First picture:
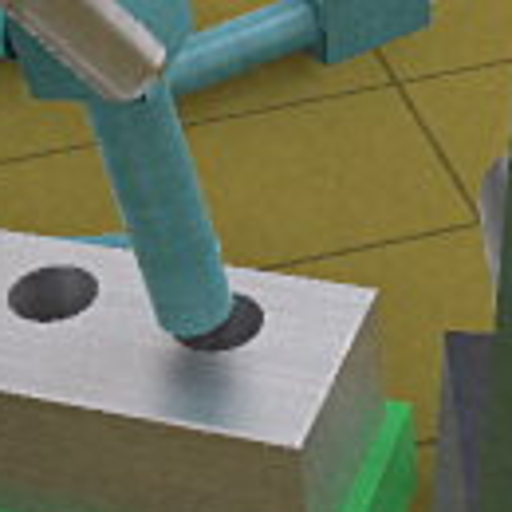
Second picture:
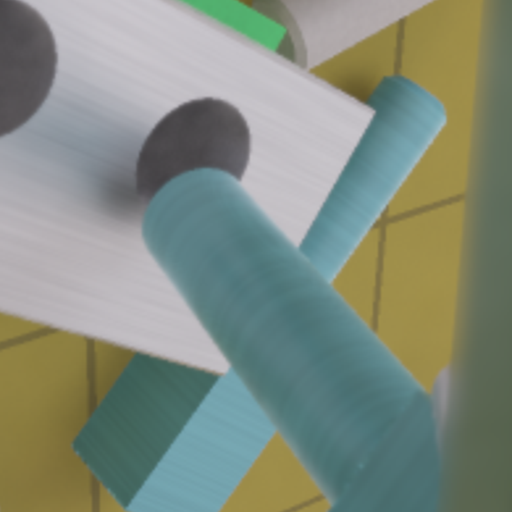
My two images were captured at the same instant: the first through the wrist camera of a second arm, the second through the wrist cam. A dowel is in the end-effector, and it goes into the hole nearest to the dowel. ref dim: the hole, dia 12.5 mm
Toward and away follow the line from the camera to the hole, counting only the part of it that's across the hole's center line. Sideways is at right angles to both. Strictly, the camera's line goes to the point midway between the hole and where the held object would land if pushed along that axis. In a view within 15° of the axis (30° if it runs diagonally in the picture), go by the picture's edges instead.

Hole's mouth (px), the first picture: (216, 320)
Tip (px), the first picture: (196, 315)
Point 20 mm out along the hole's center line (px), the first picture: (201, 193)
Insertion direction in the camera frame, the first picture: [0.10, 0.87, 0.48]
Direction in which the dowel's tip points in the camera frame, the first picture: [0.24, 0.82, 0.52]
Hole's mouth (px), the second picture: (194, 160)
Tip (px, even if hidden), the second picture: (189, 212)
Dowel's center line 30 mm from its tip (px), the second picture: (351, 412)
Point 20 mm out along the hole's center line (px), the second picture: (324, 257)
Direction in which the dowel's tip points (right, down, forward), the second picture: [-0.42, -0.48, 0.77]
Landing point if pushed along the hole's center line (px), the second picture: (167, 194)
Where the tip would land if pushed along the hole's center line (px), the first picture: (199, 338)
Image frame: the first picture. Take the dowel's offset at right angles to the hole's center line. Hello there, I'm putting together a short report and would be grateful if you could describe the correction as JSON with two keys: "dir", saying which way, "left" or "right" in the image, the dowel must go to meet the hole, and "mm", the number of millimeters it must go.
{"dir": "right", "mm": 2}
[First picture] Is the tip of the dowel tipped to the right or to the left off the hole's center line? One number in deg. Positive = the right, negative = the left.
8
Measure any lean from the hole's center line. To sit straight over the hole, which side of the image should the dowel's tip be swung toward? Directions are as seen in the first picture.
Left
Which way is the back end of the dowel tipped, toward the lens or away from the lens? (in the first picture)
Toward the lens
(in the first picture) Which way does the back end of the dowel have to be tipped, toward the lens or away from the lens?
Away from the lens
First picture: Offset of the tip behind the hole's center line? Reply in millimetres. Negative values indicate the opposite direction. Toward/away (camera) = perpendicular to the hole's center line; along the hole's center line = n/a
-3
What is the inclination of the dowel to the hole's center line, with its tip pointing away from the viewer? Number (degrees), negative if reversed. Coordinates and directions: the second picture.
4
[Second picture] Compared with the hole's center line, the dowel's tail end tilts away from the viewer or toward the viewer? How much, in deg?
Toward, 4°
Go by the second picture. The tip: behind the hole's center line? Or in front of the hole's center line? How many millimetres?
0 mm
